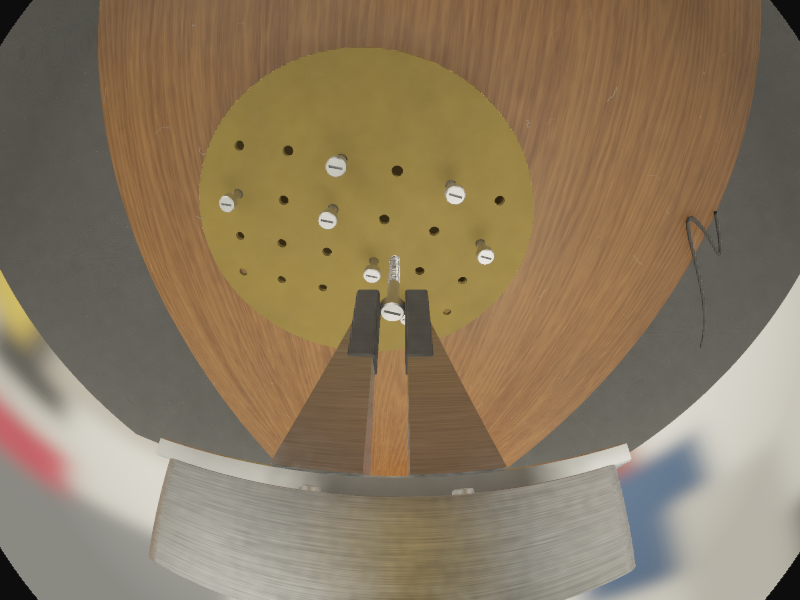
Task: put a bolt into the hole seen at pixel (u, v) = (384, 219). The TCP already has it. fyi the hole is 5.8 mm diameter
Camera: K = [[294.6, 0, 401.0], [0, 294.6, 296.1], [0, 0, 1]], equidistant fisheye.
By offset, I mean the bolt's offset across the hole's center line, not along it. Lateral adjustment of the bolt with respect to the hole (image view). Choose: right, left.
Left
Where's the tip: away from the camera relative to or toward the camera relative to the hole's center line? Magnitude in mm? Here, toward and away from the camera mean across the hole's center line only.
9 mm away
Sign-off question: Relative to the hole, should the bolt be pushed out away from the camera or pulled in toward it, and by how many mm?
In toward the camera, 9 mm
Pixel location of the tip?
(395, 259)
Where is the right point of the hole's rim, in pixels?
(389, 219)
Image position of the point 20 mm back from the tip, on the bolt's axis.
(393, 284)
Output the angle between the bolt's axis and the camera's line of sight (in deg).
32
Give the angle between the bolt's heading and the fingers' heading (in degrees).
4
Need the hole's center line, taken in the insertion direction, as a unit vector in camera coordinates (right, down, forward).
[0.00, -0.66, 0.75]
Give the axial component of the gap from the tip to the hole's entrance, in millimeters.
24
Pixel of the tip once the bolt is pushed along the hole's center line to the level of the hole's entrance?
(395, 235)
